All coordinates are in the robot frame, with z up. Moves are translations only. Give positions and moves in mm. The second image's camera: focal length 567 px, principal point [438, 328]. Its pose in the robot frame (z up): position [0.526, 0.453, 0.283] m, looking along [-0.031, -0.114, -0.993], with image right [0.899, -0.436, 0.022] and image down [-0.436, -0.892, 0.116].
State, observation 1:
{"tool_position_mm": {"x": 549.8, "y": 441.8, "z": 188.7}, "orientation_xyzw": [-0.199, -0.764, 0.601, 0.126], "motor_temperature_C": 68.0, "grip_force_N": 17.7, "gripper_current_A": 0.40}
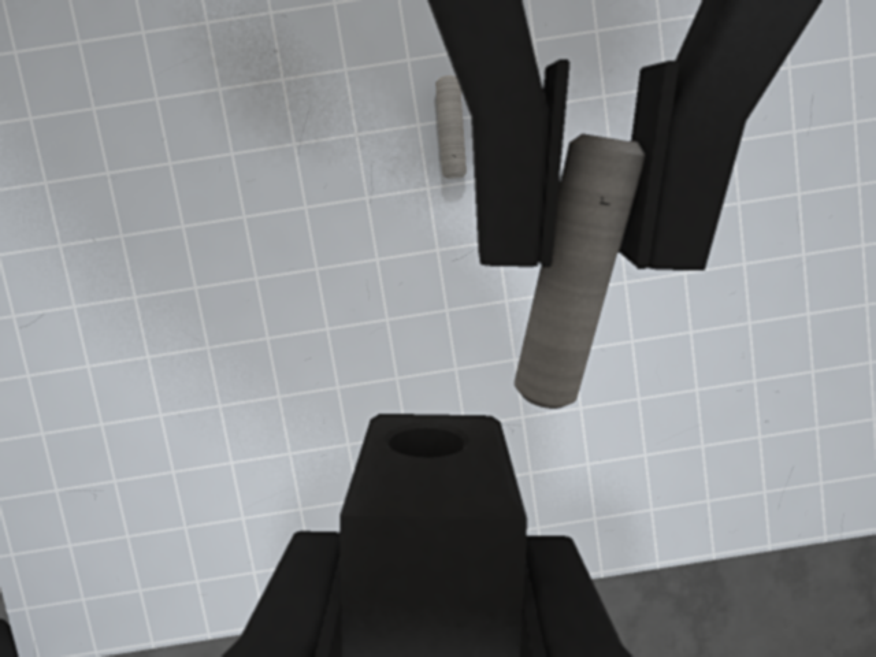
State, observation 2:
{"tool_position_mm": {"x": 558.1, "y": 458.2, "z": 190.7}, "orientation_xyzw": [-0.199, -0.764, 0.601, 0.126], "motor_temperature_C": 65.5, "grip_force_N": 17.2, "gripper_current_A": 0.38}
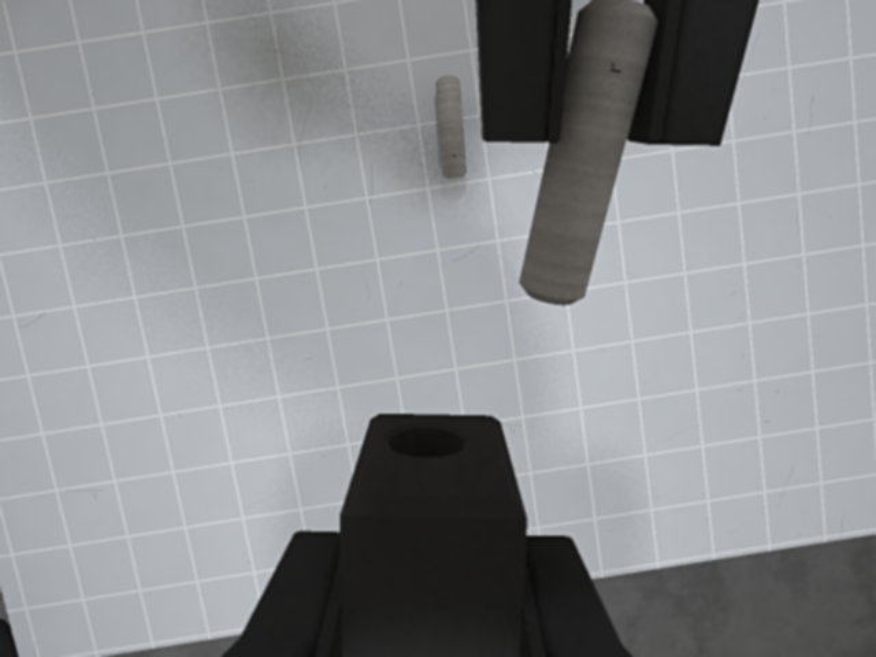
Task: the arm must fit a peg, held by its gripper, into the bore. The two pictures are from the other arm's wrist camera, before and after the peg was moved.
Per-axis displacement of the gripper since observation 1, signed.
{"x": 8.3, "y": 16.4, "z": 2.0}

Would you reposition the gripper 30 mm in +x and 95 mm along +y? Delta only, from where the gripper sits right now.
{"x": 30.0, "y": 95.0, "z": 0.0}
